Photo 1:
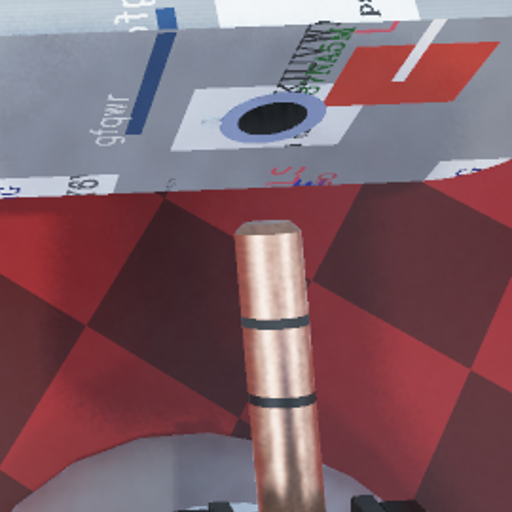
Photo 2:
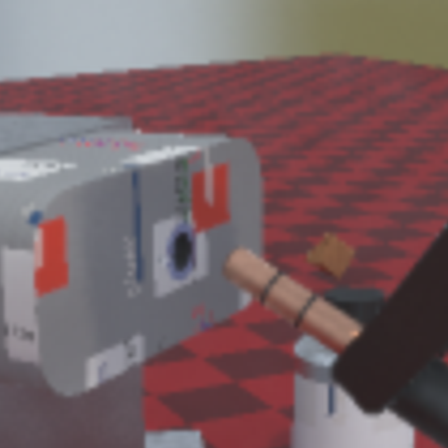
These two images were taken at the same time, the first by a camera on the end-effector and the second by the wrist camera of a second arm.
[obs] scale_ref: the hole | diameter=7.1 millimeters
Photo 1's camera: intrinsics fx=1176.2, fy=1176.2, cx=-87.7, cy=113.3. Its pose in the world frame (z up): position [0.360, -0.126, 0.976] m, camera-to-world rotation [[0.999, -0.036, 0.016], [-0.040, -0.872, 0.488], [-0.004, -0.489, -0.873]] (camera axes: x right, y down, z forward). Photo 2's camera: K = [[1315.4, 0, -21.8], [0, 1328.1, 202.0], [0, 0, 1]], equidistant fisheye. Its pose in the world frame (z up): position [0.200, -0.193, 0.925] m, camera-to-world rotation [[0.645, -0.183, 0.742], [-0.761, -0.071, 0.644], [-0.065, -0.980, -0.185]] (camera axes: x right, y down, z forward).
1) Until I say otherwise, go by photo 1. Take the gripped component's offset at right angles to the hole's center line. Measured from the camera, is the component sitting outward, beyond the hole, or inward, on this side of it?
Inward

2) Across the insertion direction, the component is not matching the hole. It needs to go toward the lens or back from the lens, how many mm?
Back from the lens, 1 mm.

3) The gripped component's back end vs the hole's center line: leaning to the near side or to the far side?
Far side

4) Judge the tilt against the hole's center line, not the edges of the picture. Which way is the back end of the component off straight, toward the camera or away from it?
Away from the camera, by 27°.

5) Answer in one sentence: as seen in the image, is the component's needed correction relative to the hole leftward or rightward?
Its needed correction is rightward.

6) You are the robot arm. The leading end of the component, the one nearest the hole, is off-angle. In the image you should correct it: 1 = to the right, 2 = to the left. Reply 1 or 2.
2

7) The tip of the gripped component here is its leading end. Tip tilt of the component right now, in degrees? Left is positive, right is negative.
-7°
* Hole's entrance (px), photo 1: [272, 118]
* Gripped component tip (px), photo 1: [266, 222]
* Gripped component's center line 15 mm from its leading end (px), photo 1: [279, 375]
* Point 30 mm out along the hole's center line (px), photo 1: [335, 407]
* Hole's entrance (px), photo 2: [181, 251]
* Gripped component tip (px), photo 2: [229, 259]
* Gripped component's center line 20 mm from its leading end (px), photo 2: [321, 321]
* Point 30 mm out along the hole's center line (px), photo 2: [330, 267]
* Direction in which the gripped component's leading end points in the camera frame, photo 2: [-0.73, -0.51, 0.45]
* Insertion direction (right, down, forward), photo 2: [-0.76, -0.07, 0.64]
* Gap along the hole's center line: 12 mm
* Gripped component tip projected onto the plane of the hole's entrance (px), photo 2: [173, 253]
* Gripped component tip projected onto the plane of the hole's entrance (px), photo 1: [245, 118]
